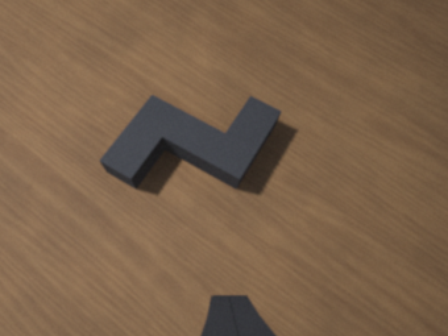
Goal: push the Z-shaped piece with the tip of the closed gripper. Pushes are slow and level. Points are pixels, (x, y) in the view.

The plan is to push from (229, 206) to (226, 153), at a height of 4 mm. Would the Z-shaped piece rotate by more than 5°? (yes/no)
yes
